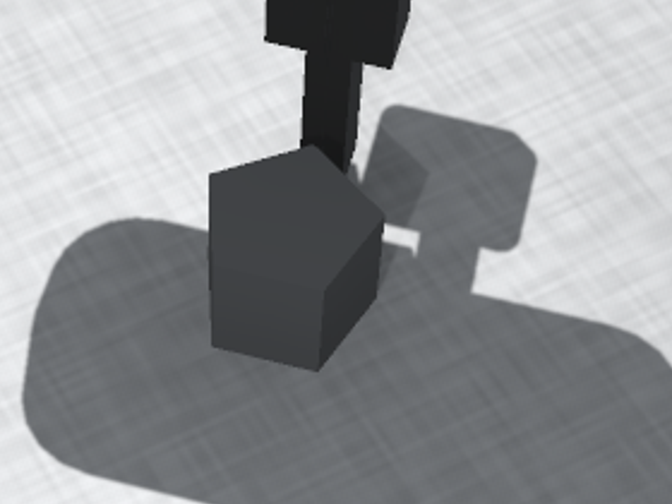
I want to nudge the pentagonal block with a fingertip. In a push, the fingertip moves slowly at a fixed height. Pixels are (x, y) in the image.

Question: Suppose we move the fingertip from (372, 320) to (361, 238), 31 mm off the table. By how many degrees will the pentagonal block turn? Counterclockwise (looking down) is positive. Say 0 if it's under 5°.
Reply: 19
